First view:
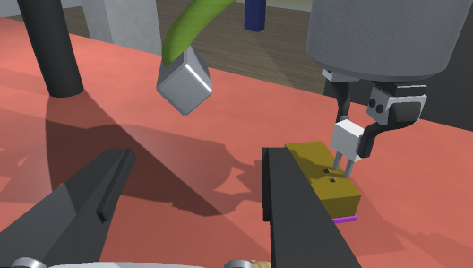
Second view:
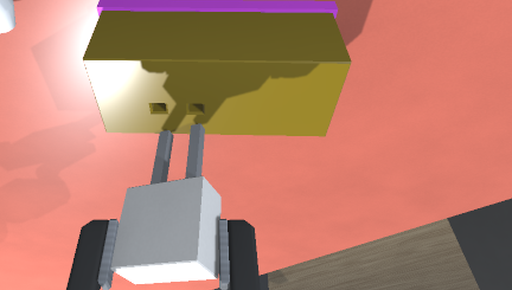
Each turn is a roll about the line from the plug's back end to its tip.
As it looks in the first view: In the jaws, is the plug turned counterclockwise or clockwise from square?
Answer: counterclockwise
